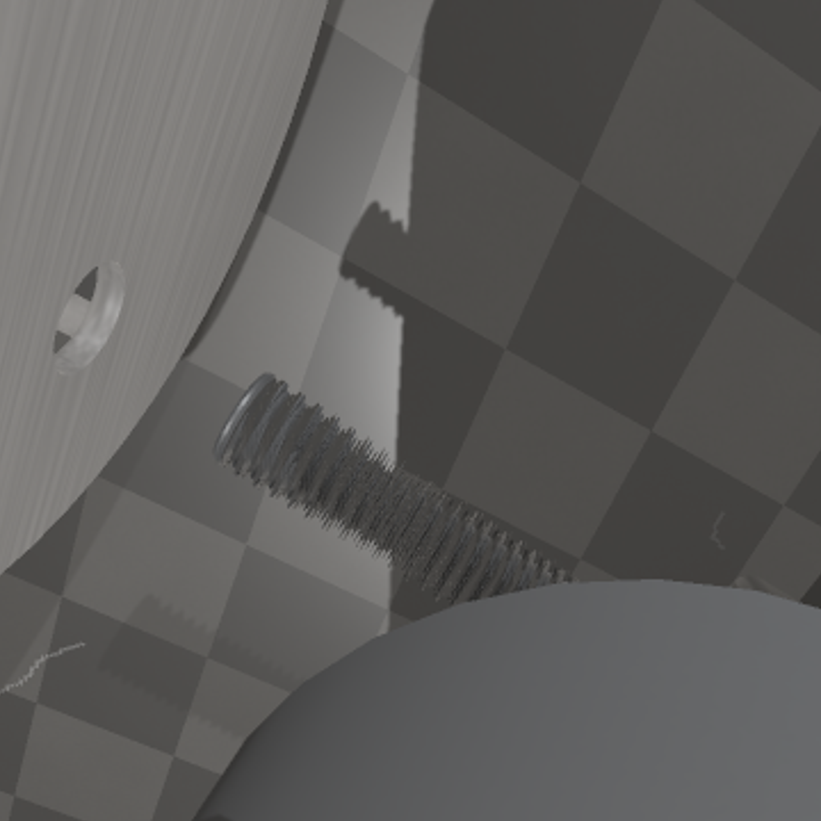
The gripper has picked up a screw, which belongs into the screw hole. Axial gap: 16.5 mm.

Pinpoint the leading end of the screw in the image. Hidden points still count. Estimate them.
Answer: (240, 415)
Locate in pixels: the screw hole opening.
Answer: (90, 319)
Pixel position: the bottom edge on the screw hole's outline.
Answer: (62, 374)
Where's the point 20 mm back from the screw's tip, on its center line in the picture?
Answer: (404, 521)
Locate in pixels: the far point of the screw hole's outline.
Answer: (111, 331)
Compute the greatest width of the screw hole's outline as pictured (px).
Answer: 124
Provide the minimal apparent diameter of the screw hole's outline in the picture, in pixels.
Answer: 52
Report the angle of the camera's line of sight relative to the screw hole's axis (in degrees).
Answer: 70.3
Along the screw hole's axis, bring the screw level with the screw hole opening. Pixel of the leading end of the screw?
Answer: (83, 329)
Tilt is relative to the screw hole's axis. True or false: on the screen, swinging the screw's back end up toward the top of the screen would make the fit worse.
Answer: False
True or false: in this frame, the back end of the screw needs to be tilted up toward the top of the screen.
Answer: True
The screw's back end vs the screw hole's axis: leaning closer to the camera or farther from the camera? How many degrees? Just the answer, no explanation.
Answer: 2.6° farther
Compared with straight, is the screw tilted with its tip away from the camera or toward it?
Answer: It's tilted with its tip toward the camera.
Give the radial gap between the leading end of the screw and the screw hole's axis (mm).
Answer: 1
